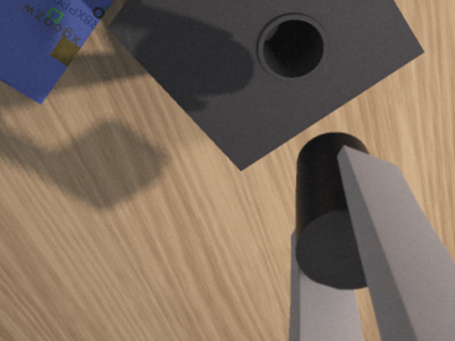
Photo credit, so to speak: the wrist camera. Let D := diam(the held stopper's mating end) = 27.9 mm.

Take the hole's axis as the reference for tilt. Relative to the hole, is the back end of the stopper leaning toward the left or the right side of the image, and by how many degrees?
Toward the left side, 4 degrees
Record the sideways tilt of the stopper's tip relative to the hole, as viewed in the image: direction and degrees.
Right, 4°
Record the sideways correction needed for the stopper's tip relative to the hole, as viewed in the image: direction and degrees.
Left, 4°
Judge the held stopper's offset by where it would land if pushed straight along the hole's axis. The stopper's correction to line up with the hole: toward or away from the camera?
Toward
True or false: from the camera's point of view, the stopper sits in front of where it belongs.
False
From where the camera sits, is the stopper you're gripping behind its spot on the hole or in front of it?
Behind
